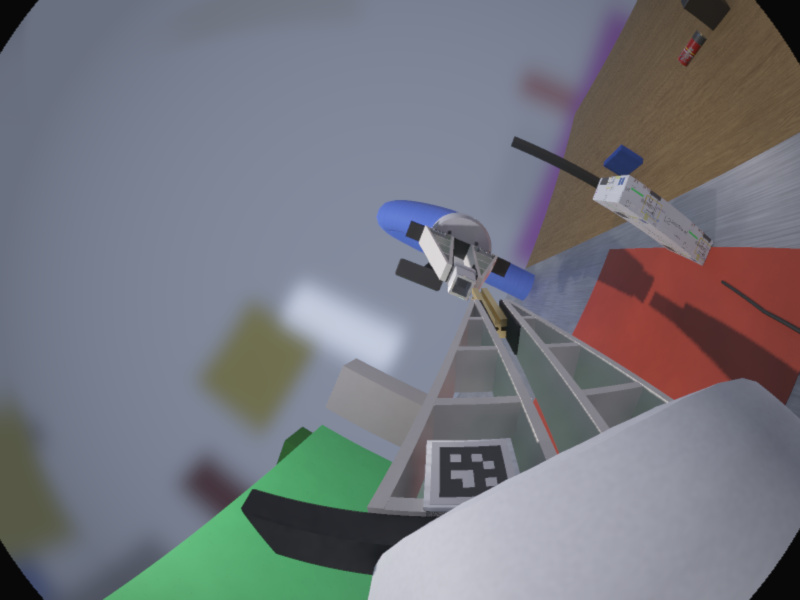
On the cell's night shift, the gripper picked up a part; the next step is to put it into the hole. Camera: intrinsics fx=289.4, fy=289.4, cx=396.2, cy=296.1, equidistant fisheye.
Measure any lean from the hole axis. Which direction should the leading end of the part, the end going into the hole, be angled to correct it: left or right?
right

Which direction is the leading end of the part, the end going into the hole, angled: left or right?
left

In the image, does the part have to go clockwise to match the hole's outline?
Yes.

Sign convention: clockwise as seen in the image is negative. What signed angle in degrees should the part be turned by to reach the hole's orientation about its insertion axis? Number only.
-23

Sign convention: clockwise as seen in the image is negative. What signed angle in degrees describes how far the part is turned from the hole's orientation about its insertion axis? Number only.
23

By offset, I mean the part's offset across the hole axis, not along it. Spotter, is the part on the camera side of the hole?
No

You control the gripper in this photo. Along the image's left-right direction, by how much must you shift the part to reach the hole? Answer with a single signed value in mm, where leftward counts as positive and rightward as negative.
+10.6 mm

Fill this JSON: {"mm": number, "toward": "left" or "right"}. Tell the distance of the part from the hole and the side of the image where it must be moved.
{"mm": 10.6, "toward": "left"}

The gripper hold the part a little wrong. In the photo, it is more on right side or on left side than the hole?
Right side

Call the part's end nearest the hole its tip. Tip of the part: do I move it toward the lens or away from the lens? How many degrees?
Toward the lens, 2°

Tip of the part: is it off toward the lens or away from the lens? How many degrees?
Away from the lens, 2°
